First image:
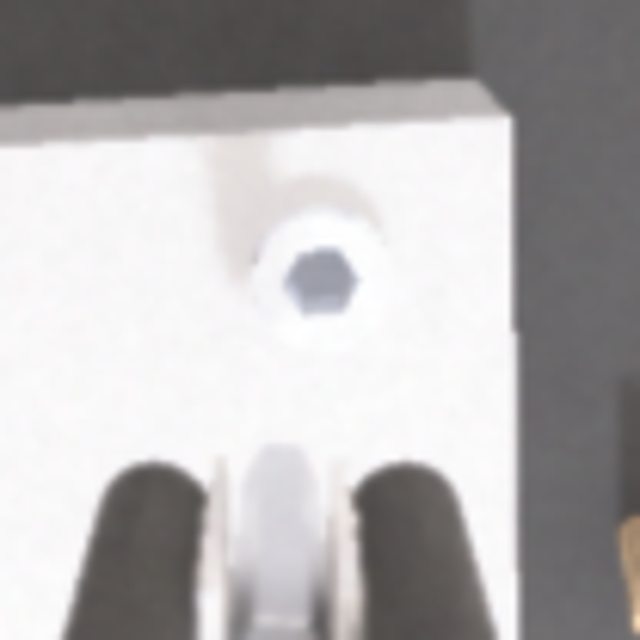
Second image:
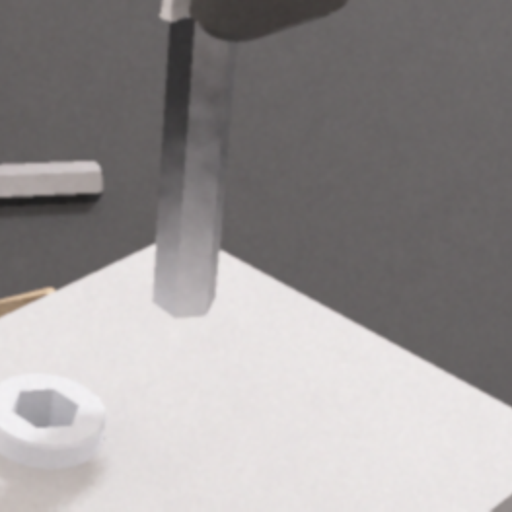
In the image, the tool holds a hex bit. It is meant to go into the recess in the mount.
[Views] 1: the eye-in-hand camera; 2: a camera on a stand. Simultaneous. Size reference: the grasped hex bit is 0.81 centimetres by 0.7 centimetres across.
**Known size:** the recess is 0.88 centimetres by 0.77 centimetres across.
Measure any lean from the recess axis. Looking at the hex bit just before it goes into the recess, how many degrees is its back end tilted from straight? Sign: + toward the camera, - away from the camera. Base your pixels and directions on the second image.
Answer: +5°

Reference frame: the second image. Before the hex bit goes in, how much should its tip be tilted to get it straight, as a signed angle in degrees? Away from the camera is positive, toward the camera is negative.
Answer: -5°

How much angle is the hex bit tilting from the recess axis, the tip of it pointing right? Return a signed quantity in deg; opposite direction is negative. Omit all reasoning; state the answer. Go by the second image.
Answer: 4

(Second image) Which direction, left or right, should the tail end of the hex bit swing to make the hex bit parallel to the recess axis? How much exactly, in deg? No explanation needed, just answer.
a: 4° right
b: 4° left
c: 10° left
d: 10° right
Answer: a

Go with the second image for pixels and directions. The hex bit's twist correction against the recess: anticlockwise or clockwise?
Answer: The twist correction is anticlockwise.

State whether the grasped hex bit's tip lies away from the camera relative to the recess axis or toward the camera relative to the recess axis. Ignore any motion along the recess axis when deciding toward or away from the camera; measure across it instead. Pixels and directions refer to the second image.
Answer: Away
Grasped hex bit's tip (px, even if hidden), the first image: (280, 475)
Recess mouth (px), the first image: (321, 282)
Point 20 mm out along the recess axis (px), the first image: (326, 328)
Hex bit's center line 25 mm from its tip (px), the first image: (280, 533)
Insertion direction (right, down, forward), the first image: [0.01, -0.35, 0.94]
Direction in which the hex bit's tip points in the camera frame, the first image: [0.01, -0.23, 0.97]
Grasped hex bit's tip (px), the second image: (183, 302)
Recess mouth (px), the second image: (45, 408)
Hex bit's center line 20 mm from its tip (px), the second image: (193, 167)
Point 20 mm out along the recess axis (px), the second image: (63, 268)
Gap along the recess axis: 11.2 mm
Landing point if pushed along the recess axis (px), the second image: (171, 377)
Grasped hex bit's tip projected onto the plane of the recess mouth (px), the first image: (280, 442)
